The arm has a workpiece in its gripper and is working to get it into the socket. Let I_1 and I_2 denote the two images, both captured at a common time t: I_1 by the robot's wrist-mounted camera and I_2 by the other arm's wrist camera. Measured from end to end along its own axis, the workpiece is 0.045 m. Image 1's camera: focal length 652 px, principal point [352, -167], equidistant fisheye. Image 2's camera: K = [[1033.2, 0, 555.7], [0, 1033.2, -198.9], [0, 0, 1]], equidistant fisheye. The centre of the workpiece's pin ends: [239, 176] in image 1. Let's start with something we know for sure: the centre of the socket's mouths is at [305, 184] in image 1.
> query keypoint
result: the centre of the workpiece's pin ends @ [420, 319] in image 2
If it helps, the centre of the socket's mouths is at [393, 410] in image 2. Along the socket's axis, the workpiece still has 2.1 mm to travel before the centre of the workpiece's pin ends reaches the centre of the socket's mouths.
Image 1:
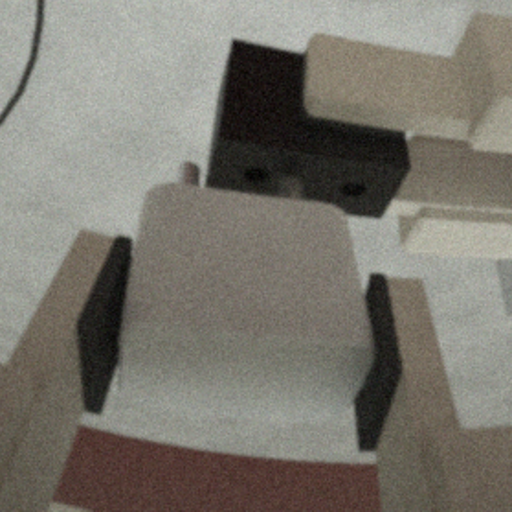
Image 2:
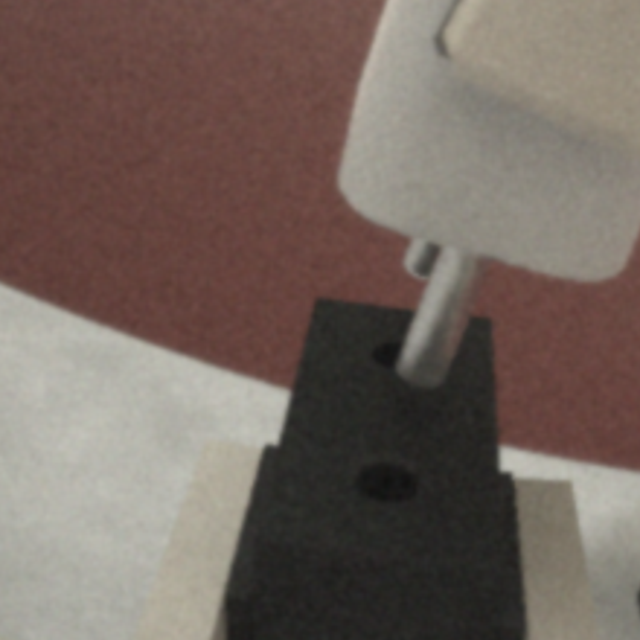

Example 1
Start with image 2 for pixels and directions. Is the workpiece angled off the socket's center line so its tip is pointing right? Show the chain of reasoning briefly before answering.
Tip at [420, 319]
20 mm back along its center line: [487, 143]
If it were straight, that would be at [442, 130]
The difference has a component of 46.1 px right
At about 11.24 px/mm, that's 46.1 / 11.24 = 4.1 mm
Its back end leans asin(4.1 / 20) = 12° that way, so its tip points left
So: no
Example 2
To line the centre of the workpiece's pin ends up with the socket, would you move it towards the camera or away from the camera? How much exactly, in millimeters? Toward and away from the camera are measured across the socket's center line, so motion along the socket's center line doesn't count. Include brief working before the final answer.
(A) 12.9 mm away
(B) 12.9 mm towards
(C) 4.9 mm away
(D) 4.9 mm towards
Image 2: tip at [420, 319], socket at [393, 410]
Image 1: tip at [239, 176], socket at [305, 184]
Let g be the gap along the axis, d the offset away from image 2's camera, and s the offset to the right in image 2
s ≈ 1.5 mm
In image 2 it looks 9.3 mm out along the axis: 0.8 g + 0.59 d - 0.01 s = 9.3
In image 1 it looks -12.1 mm across the axis (right is positive): -0.97 d + 0.25 s = -12.1
Solving: g = 2.2 mm, d = 12.9 mm
So: B
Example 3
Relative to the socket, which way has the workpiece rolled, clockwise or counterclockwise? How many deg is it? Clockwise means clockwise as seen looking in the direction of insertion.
counterclockwise, 2°
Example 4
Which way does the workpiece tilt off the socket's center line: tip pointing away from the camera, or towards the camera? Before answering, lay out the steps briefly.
If it were straight, the workpiece would be seen about 59° from end-on
It's seen about 58° from end-on
Its back end leans 59 - 58 = 1° towards the camera, so its tip points away from the camera
So: away
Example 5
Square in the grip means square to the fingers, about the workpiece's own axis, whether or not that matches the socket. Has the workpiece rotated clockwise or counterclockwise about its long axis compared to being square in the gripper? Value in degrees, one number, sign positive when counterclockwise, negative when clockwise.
-5
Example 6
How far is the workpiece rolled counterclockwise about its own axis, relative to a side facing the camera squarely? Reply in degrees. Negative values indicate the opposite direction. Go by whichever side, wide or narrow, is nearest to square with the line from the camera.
10
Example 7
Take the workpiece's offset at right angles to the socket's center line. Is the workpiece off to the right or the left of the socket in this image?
The right
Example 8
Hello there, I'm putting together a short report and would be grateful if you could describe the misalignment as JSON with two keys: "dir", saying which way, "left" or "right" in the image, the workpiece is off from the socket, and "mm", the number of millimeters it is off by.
{"dir": "right", "mm": 1.5}
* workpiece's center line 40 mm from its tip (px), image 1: [242, 352]
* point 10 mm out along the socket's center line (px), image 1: [305, 226]
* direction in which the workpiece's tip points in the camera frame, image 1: [-0.14, -0.20, 0.97]
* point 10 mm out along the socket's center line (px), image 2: [403, 316]
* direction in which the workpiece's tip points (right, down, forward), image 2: [-0.34, 0.94, 0.04]
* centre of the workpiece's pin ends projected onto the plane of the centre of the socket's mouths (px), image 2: [418, 336]
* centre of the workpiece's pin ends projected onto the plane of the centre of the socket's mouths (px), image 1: [240, 168]
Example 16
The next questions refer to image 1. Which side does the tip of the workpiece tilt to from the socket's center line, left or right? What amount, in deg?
left, 4°
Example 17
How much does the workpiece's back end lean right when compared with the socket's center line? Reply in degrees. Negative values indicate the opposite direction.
4
